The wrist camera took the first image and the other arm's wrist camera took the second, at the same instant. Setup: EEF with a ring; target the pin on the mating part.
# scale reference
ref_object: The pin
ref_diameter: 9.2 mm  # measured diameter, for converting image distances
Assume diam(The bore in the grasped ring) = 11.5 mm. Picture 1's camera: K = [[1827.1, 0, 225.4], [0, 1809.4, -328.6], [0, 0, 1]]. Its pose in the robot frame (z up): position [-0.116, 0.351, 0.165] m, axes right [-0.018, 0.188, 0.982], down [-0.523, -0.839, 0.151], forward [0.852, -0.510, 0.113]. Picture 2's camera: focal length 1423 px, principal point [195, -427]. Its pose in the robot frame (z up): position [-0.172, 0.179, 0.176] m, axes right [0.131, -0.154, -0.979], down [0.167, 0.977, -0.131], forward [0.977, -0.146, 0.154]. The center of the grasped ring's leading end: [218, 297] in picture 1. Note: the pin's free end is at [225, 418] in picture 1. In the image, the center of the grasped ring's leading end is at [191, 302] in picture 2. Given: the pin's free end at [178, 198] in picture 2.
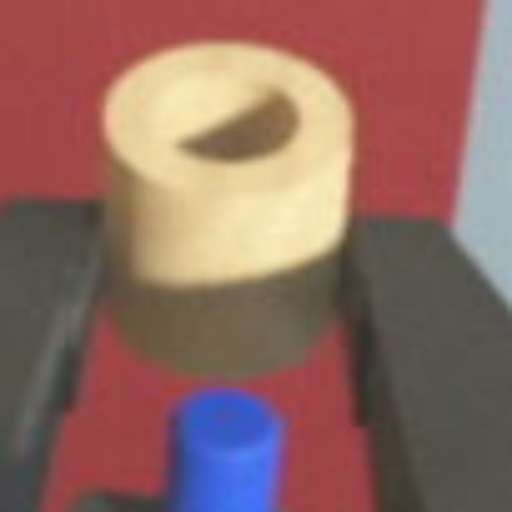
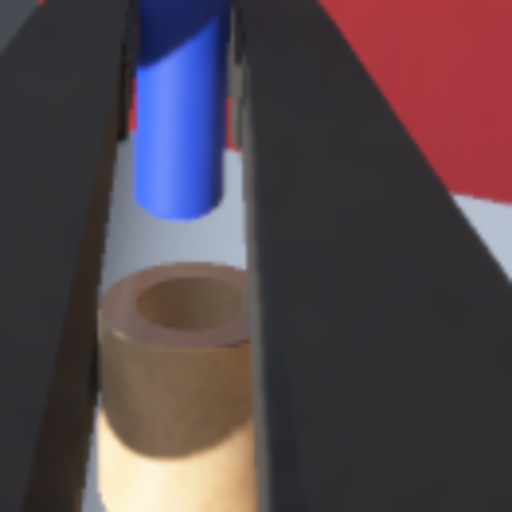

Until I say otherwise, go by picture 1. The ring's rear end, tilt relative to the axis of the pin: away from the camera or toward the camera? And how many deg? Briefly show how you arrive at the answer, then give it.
Leading end at [218, 297]
10 mm back along its center line: [223, 200]
If it were straight, that would be at [230, 189]
The difference has a component of 10.5 px toward the camera
At about 6.48 px/mm, that's 10.5 / 6.48 = 1.6 mm
Its rear end leans asin(1.6 / 10) = 9° that way, so its leading end points away from the camera
Final answer: Toward, 9 deg
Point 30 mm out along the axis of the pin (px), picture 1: [261, 95]
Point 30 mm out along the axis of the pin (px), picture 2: [170, 464]
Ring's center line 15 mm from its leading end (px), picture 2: [192, 449]
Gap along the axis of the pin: 11.4 mm
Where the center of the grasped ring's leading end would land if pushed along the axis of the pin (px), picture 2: [194, 199]
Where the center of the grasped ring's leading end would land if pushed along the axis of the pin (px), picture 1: [205, 416]
